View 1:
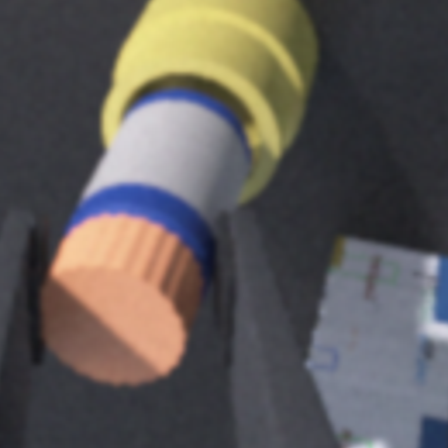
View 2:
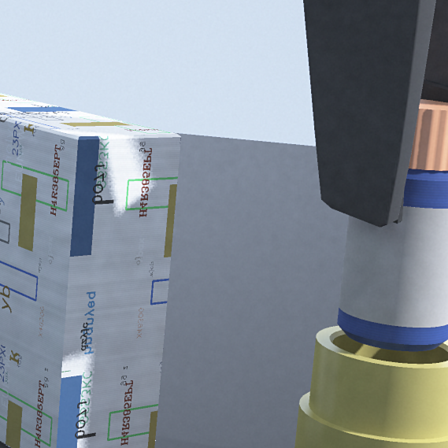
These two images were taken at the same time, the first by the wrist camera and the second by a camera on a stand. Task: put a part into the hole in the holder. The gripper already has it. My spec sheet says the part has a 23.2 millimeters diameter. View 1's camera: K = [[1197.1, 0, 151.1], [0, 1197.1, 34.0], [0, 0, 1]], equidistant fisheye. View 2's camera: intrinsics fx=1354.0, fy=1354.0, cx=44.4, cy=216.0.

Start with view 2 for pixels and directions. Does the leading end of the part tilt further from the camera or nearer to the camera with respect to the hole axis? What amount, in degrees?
0.0°
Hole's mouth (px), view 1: (189, 137)
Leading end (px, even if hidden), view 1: (187, 142)
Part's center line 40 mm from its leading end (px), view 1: (126, 284)
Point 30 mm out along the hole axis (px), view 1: (146, 237)
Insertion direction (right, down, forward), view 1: [0.25, -0.45, 0.86]
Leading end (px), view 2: (391, 338)
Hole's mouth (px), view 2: (391, 345)
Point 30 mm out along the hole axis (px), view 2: (408, 206)
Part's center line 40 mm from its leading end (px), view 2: (414, 150)
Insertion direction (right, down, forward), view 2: [-0.07, 0.98, 0.19]
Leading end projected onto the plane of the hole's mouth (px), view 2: (390, 345)
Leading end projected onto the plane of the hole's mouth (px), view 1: (189, 138)
